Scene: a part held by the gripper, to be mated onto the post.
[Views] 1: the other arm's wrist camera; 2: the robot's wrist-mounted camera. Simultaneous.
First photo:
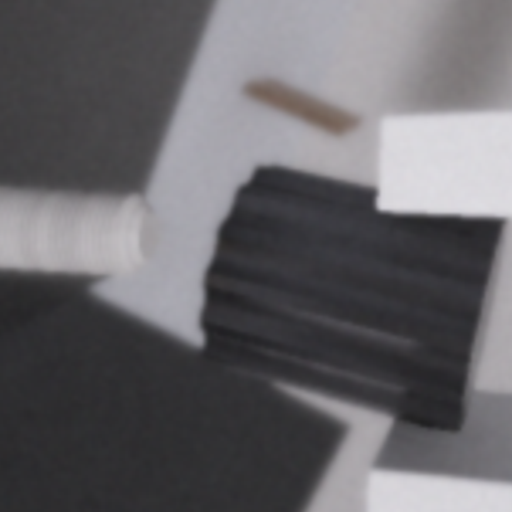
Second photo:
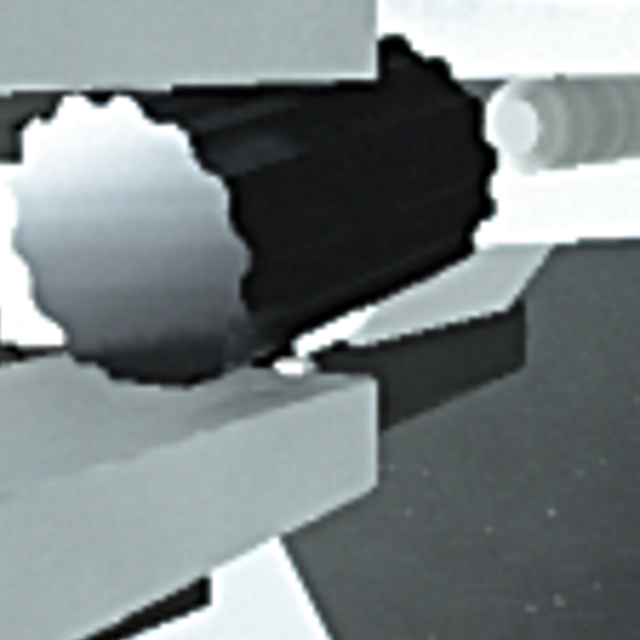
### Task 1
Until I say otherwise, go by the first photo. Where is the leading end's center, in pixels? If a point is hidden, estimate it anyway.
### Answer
(244, 262)
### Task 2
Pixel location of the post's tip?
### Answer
(150, 235)
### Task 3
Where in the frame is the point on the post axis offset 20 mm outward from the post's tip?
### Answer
(380, 249)
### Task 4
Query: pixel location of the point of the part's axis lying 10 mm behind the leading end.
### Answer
(363, 293)
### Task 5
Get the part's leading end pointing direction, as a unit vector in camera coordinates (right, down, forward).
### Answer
[-0.95, -0.20, 0.23]
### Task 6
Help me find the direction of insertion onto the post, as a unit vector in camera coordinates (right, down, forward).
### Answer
[-0.98, -0.03, 0.21]
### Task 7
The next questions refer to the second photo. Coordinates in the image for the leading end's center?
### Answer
(393, 156)
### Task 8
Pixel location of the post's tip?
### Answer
(514, 126)
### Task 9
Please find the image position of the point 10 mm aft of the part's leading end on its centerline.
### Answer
(270, 198)
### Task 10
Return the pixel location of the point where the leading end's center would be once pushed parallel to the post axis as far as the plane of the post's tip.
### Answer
(488, 146)
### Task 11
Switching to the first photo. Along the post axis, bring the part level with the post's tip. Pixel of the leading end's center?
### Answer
(137, 255)
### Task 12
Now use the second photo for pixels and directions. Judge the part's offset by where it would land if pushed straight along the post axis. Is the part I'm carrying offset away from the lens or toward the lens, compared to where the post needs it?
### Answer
It's offset away from the lens.
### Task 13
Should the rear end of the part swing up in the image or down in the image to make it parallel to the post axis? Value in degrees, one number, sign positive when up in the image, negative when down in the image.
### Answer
10
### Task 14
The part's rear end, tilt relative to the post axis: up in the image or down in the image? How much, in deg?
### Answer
10 degrees down
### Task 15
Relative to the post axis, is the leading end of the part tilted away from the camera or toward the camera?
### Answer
Toward
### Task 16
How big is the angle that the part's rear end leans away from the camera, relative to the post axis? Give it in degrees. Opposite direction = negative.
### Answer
2
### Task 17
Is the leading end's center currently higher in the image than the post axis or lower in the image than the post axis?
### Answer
Lower
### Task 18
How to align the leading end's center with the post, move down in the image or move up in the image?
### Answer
Up
